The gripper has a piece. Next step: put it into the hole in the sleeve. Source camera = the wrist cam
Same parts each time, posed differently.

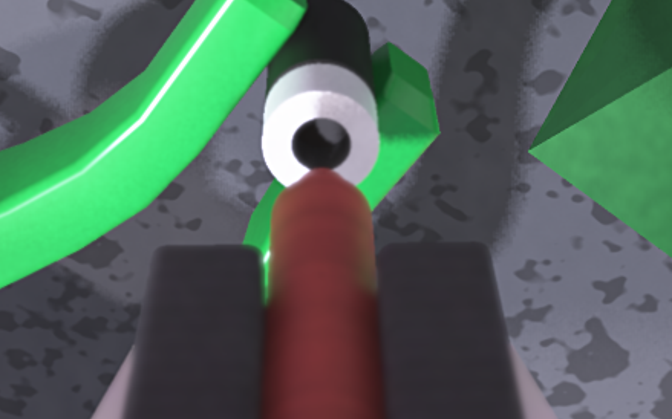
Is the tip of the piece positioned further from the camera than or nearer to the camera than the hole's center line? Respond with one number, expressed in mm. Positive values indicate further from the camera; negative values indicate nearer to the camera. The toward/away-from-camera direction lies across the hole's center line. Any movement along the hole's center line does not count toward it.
1.4
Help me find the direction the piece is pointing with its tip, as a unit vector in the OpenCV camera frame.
[-0.02, -0.55, 0.84]
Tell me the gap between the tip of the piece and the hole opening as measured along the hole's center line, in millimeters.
5.9

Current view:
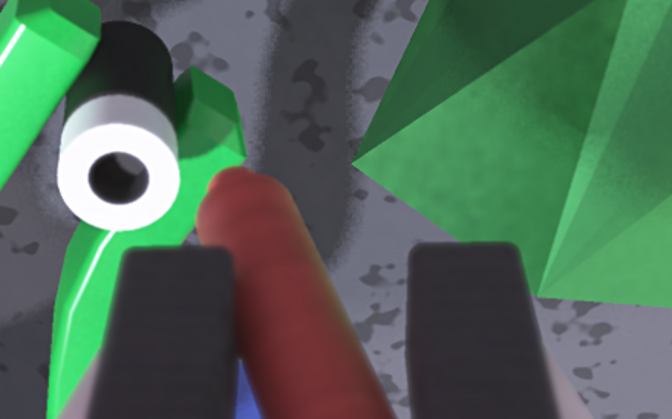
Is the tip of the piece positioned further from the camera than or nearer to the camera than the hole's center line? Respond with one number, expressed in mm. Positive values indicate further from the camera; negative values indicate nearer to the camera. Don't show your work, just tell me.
-0.7
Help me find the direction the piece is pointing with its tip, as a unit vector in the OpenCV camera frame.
[-0.26, -0.56, 0.79]
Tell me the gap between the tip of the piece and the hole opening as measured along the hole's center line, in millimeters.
4.0

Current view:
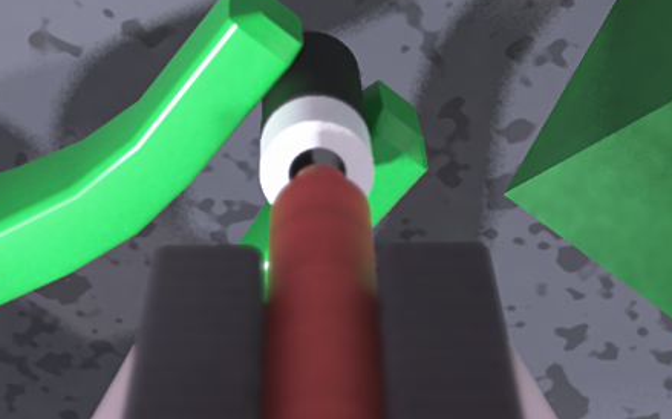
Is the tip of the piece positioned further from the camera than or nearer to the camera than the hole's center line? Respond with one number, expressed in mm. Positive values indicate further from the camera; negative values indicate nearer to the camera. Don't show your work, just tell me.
-2.3
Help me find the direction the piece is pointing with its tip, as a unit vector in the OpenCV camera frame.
[-0.02, -0.57, 0.82]
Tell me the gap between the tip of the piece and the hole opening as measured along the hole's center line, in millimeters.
7.3

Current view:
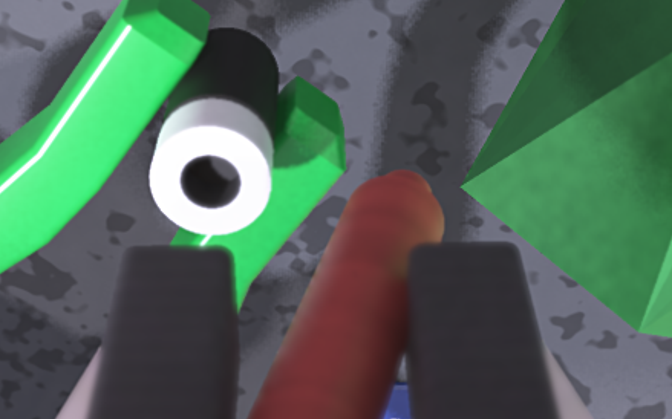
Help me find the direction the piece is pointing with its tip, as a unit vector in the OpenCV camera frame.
[0.22, -0.54, 0.82]
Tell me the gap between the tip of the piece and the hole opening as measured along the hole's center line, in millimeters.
1.8

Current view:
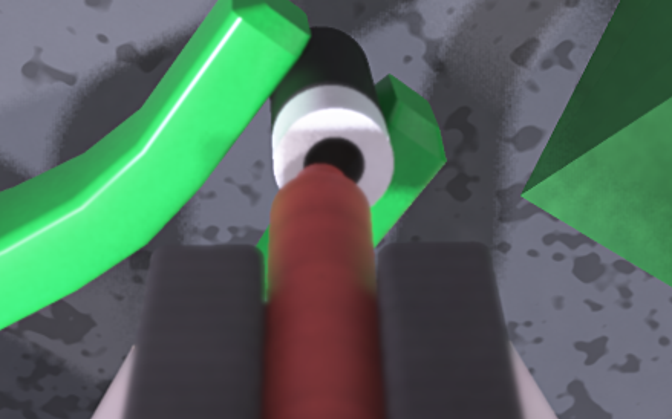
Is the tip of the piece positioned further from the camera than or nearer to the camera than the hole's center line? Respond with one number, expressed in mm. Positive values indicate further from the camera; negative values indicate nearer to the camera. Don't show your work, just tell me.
0.8
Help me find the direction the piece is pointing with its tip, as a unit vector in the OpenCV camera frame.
[-0.02, -0.57, 0.82]
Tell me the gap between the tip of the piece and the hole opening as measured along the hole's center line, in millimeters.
2.2

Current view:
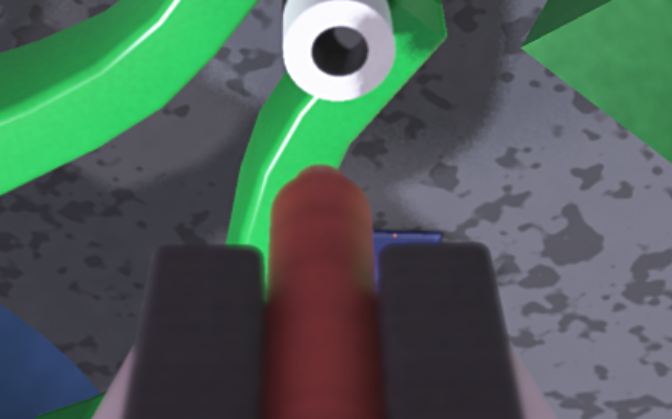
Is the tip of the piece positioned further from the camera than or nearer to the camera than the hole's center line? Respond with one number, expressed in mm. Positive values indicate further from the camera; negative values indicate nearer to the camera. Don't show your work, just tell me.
4.0
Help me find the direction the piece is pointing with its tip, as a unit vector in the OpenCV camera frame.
[-0.02, -0.57, 0.82]
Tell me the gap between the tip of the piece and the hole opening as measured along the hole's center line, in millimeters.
15.9

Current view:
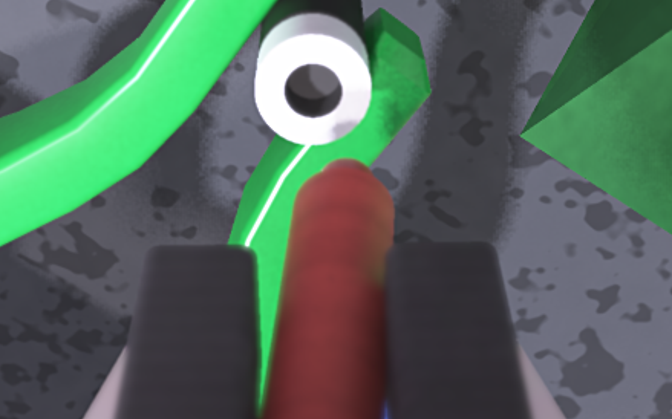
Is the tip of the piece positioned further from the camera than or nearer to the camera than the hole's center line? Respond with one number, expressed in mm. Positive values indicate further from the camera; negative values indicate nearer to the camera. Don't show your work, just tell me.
4.4
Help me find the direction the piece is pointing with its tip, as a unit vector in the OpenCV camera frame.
[0.06, -0.60, 0.80]
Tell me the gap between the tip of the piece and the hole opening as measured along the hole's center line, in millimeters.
9.7

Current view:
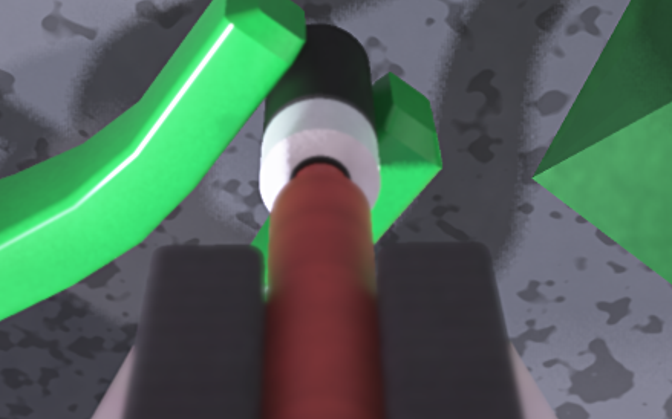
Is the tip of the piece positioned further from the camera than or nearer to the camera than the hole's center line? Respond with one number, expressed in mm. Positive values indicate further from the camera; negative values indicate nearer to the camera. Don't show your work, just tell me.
0.0
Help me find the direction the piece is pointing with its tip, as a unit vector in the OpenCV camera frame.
[-0.02, -0.57, 0.82]
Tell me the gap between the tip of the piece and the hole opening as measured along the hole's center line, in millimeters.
0.7
